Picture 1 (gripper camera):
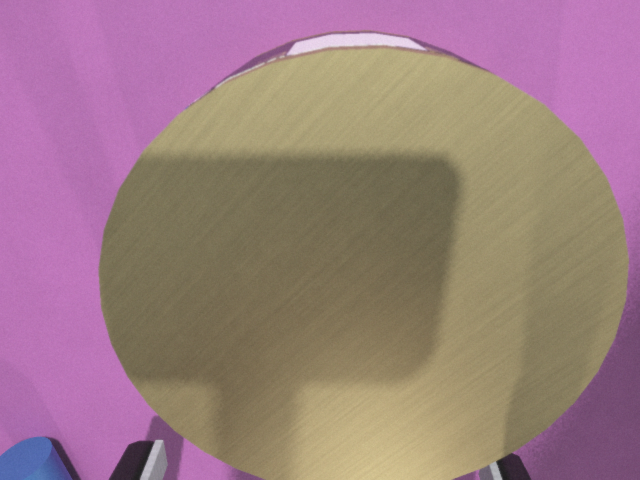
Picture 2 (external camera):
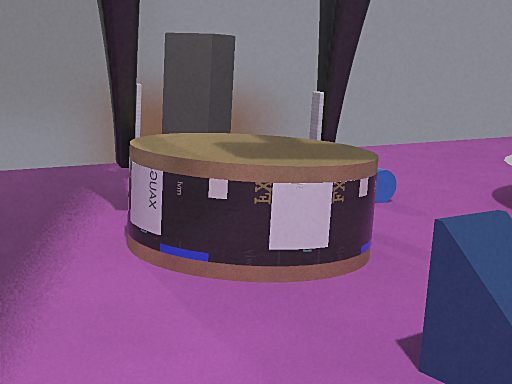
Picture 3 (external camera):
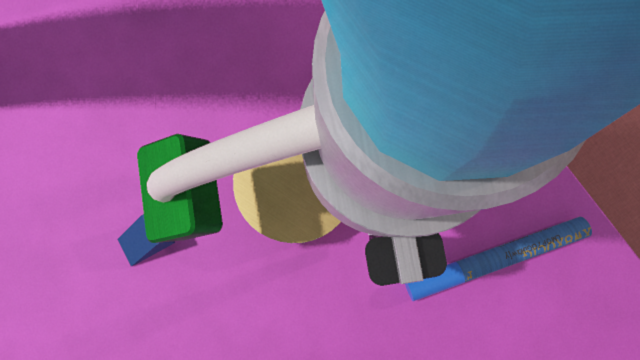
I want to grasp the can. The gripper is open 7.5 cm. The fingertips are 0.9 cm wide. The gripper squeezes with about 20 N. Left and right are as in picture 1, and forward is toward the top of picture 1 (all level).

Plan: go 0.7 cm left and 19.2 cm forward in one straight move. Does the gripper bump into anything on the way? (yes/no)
yes
